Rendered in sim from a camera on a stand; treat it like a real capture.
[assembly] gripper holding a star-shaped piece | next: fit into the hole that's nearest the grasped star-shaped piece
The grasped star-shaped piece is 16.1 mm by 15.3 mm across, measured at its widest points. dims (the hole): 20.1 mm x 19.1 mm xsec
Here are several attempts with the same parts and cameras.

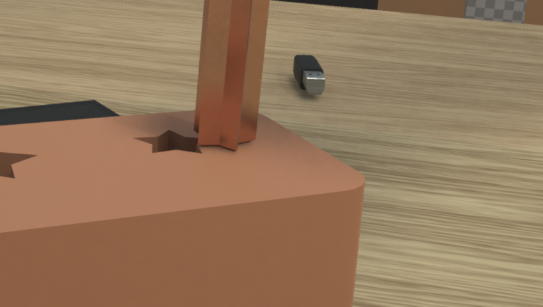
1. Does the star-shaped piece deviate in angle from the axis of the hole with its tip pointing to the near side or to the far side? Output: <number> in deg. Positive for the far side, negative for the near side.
4
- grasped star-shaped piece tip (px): (222, 141)
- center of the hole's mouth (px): (173, 142)
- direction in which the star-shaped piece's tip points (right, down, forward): [-0.10, 0.92, 0.37]
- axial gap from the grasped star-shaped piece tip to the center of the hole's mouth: 0.6 mm

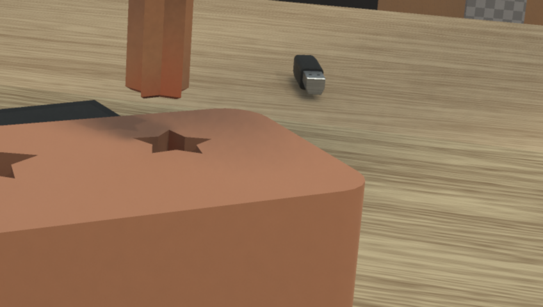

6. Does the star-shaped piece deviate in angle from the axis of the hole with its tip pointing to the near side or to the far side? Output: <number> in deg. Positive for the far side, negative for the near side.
0
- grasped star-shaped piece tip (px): (158, 92)
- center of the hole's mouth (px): (173, 142)
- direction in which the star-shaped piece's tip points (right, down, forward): [-0.07, 0.95, 0.31]
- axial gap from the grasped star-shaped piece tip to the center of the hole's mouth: 11.6 mm

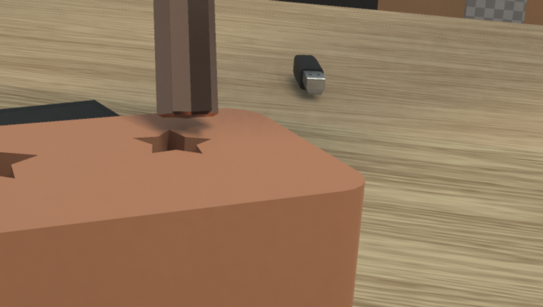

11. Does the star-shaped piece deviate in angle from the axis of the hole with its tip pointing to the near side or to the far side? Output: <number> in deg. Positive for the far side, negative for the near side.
-22
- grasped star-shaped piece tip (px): (189, 116)
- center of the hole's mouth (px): (173, 142)
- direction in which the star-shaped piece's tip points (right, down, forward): [0.04, 1.00, -0.06]
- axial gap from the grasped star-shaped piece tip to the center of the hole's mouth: 4.0 mm

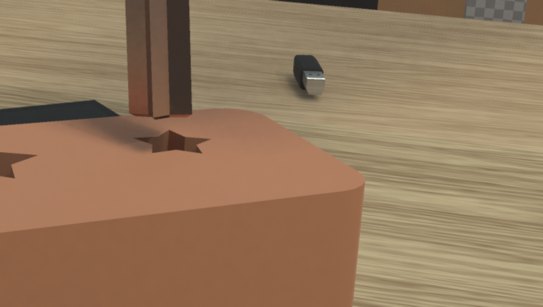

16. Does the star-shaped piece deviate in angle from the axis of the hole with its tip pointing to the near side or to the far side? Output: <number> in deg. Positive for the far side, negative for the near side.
-8
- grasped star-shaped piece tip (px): (163, 115)
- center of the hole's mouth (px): (173, 142)
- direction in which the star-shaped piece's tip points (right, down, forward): [0.01, 0.98, 0.18]
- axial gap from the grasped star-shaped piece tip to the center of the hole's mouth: 8.1 mm

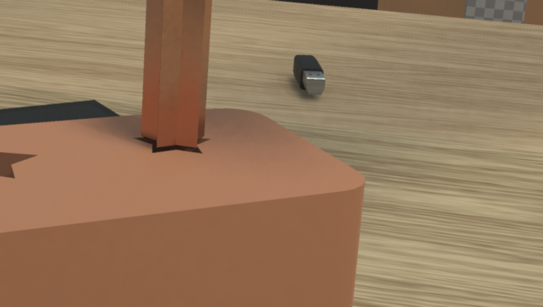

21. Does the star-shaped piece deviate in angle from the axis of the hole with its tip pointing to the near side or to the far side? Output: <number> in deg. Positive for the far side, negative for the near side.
0
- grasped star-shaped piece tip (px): (173, 141)
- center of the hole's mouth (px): (173, 142)
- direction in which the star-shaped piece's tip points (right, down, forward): [-0.07, 0.95, 0.31]
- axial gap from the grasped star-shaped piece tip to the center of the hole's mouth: 0.1 mm

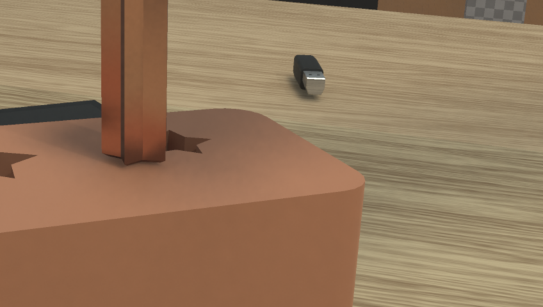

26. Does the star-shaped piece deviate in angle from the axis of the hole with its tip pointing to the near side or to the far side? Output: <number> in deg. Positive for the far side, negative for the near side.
1
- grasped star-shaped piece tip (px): (137, 156)
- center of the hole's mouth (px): (173, 142)
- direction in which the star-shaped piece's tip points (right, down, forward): [-0.04, 0.94, 0.33]
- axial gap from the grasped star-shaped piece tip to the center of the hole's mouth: 0.6 mm

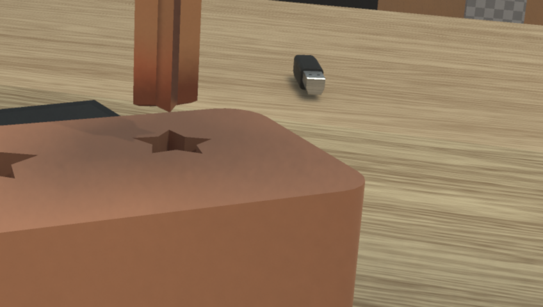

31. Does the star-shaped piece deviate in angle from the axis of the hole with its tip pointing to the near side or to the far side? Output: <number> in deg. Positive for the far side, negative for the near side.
7
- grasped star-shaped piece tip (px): (163, 101)
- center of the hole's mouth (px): (173, 142)
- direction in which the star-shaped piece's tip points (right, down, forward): [-0.06, 0.90, 0.43]
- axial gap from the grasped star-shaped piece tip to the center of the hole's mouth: 11.1 mm

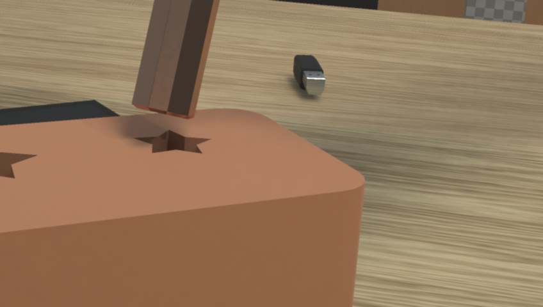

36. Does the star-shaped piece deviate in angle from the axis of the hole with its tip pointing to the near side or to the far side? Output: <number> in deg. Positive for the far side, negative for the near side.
-17
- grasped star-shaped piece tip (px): (163, 114)
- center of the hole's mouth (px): (173, 142)
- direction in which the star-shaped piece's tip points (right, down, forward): [-0.22, 0.98, 0.01]
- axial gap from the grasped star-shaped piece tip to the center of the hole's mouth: 7.7 mm
